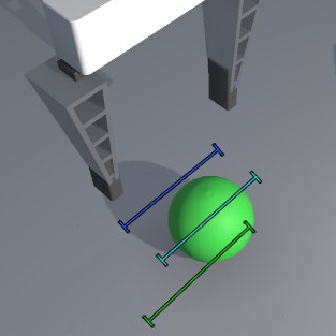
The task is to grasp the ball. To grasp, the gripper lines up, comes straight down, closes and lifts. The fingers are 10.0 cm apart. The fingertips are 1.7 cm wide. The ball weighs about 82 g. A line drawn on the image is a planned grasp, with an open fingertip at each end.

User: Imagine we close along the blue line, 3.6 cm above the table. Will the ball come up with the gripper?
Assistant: No
